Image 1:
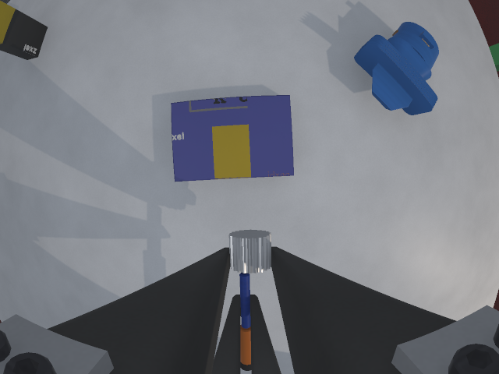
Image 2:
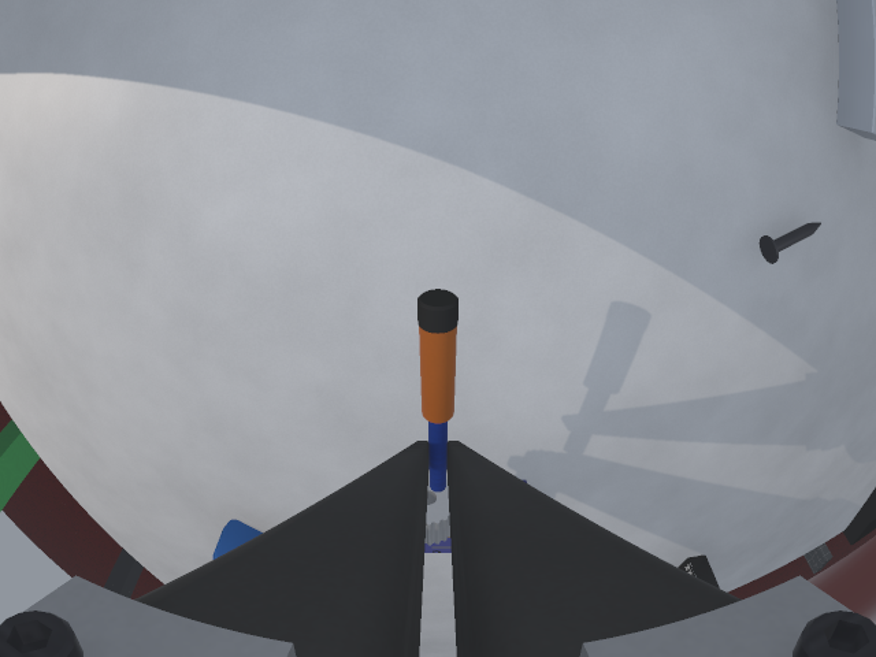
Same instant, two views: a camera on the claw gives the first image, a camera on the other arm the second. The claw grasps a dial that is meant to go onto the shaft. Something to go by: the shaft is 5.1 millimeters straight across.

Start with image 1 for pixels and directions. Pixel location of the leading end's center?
[250, 266]

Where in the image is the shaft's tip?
[244, 273]

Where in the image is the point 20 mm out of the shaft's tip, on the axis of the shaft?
[243, 234]

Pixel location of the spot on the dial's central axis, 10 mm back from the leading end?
[250, 246]

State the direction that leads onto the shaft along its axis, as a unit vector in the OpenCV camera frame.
[0.02, 1.00, 0.05]

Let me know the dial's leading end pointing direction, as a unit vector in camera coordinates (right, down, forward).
[0.02, 1.00, 0.02]

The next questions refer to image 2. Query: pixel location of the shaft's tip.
[438, 486]

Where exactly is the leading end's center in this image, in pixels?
[428, 497]

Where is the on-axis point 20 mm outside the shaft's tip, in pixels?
[438, 518]

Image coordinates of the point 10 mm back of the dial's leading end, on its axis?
[428, 512]

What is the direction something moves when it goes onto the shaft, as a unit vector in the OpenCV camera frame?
[0.00, -0.83, -0.56]

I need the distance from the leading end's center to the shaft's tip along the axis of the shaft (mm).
4.3

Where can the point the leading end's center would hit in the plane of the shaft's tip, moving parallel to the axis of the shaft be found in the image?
[428, 490]

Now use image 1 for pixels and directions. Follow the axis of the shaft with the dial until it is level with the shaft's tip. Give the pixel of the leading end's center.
[250, 274]

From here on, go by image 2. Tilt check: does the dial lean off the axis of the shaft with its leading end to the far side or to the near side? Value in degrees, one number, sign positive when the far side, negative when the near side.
-2

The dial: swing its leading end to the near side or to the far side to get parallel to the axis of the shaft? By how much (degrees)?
2 degrees to the far side

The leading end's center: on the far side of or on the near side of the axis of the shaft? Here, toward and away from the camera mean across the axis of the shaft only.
near side

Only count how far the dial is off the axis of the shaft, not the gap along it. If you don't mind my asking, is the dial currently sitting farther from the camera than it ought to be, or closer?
closer

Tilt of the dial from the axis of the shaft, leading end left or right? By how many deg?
0 degrees

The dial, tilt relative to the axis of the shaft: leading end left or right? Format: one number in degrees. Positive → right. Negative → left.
0

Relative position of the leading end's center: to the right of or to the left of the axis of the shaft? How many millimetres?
3.1 mm left

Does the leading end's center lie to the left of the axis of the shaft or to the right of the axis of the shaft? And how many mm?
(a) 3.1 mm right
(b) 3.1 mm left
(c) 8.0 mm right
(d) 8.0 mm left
b
